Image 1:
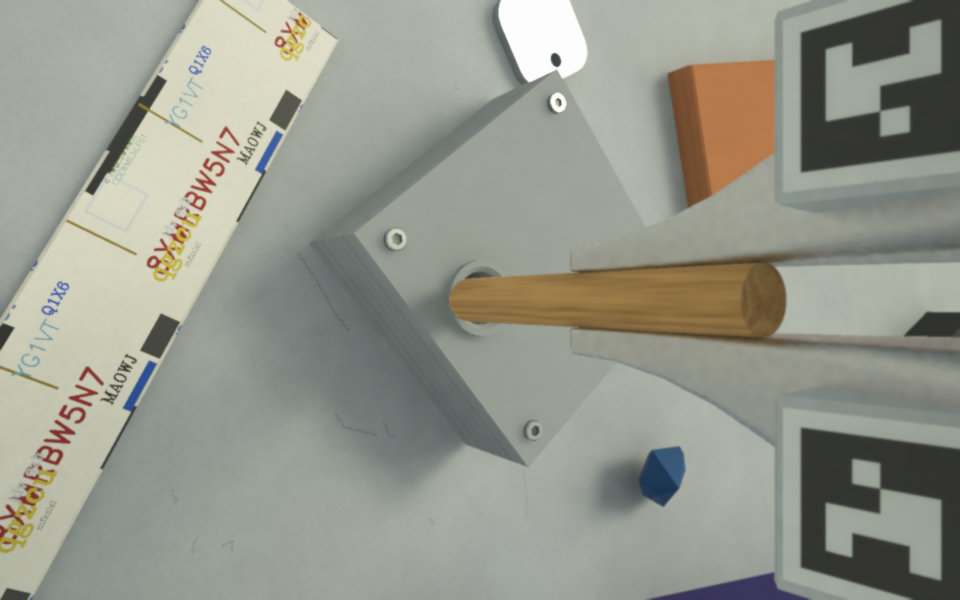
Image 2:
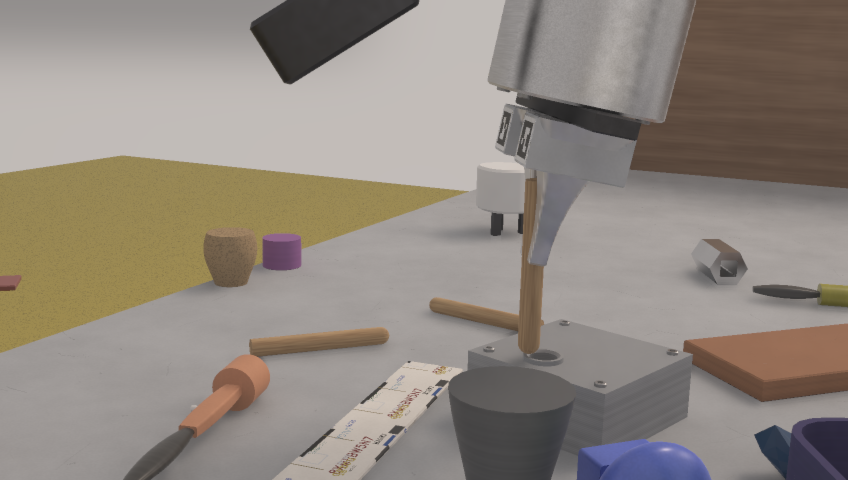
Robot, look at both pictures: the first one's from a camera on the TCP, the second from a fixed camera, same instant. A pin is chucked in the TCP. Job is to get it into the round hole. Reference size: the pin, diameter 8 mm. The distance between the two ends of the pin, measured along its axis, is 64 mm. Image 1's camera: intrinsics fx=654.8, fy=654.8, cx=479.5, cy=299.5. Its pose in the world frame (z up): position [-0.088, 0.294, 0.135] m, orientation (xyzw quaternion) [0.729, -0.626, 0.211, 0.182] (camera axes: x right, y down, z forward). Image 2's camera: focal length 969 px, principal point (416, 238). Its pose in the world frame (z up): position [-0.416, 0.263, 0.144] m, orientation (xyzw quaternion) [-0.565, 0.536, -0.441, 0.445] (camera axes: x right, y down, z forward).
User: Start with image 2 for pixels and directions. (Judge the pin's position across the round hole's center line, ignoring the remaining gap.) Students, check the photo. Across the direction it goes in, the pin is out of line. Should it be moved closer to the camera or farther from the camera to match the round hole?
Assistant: Farther
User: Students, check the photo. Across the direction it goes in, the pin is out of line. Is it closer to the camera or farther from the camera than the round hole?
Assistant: Closer
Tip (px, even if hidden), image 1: (459, 300)
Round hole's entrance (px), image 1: (483, 298)
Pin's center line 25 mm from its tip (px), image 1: (540, 300)
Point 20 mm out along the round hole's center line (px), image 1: (546, 297)
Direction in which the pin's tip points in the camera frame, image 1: [-0.54, 0.00, 0.84]
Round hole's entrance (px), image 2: (543, 354)
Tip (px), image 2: (528, 353)
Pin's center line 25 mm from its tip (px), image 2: (531, 287)
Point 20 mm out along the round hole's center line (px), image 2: (546, 302)
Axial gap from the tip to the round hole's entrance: 0.8 mm
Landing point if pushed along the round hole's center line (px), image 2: (528, 355)
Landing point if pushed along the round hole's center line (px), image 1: (457, 300)
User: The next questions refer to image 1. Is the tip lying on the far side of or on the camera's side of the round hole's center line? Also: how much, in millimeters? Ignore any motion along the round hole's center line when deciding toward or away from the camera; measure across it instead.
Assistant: 5.8 mm to the camera's side
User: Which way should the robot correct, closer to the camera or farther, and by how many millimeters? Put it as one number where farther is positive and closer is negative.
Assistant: +5.8 mm
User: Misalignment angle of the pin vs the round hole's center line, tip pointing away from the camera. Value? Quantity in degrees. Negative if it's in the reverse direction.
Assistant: 0
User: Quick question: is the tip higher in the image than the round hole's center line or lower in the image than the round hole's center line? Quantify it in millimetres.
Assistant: 0.4 mm lower
